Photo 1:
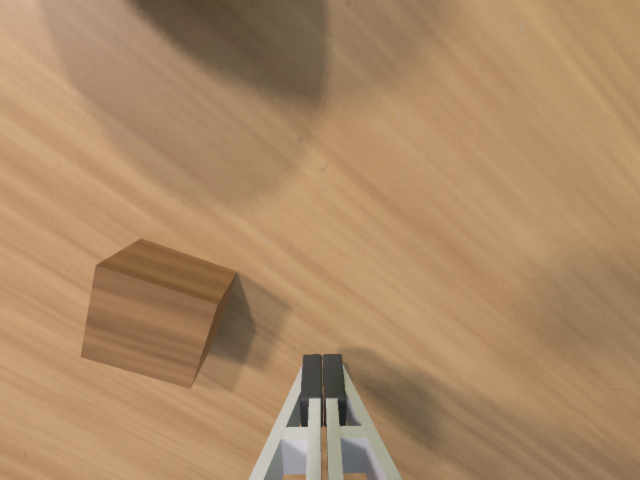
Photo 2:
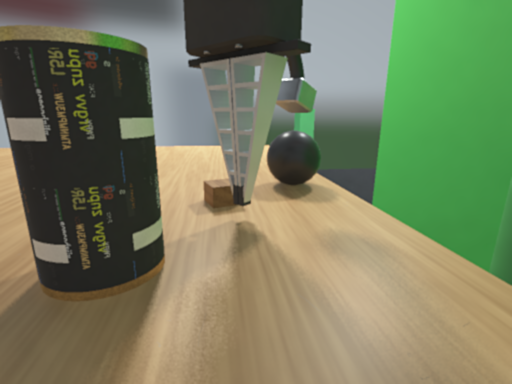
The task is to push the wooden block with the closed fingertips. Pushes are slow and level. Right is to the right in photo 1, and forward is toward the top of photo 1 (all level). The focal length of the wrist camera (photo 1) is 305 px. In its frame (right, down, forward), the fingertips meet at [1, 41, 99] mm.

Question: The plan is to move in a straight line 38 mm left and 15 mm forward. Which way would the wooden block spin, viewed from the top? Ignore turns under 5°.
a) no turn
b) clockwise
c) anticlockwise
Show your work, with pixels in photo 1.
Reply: The push goes from [322, 366] to [198, 328].
In photo 1, it goes mostly left.
The center of mass is at [164, 310]. Projected to the push's height, it's at [160, 315].
The push's line passes through the center of mass.
Pushing left, through the center of mass, slides it with almost no turn.
Answer: a
